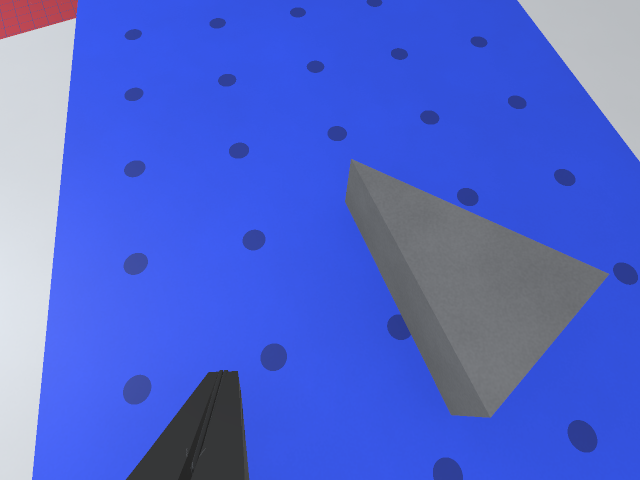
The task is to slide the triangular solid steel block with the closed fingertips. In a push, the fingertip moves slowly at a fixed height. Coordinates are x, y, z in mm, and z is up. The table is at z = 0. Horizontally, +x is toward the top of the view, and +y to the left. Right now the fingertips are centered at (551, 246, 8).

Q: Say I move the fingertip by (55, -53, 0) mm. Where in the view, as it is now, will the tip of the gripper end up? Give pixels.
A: (389, 218)

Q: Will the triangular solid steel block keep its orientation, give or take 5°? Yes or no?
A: No
